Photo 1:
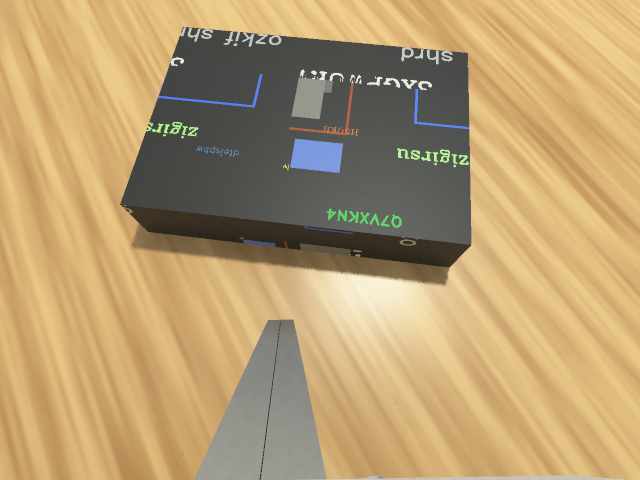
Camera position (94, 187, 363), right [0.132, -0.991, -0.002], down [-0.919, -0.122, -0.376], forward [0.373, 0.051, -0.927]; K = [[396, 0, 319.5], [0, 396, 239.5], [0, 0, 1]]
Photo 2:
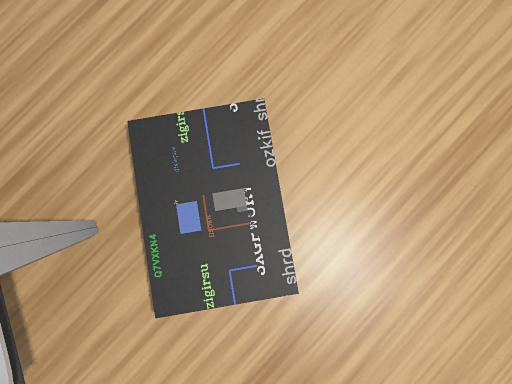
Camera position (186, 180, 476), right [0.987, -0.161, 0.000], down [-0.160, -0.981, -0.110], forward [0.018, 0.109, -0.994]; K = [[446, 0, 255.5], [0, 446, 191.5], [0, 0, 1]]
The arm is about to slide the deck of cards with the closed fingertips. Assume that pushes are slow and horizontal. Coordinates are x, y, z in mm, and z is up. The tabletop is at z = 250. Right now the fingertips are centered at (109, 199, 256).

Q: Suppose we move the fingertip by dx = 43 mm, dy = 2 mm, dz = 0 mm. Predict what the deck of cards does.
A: It slides along with almost no turn.

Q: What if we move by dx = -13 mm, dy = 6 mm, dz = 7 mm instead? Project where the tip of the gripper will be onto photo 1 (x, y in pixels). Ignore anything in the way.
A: (244, 379)
